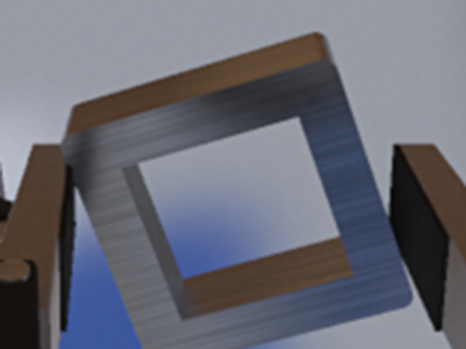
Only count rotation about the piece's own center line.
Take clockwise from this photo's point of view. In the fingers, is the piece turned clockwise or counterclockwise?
Counterclockwise
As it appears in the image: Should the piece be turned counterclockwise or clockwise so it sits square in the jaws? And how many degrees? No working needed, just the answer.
20 deg clockwise
